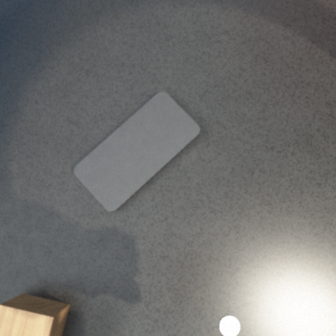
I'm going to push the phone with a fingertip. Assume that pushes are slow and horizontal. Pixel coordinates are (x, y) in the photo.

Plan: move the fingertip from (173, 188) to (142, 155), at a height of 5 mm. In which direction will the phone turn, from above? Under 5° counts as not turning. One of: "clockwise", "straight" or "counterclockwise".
straight
